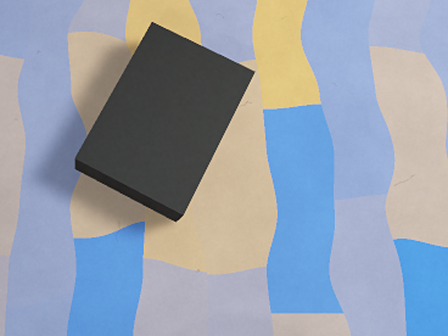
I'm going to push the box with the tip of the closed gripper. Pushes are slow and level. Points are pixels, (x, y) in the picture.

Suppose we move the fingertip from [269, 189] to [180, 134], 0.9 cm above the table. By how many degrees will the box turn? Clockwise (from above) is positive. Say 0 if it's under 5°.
0
